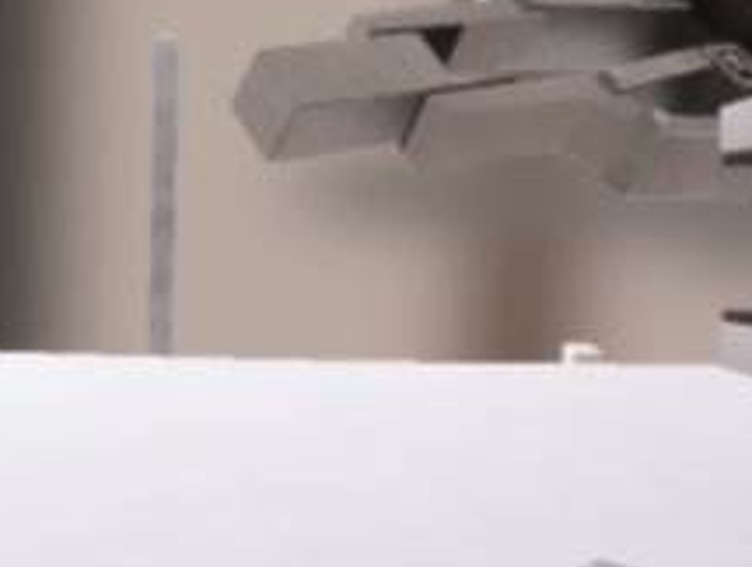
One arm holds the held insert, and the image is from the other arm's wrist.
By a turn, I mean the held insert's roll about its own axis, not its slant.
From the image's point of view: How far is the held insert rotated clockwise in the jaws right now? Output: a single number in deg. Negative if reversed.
6
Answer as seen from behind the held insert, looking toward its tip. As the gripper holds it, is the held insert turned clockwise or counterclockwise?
counterclockwise
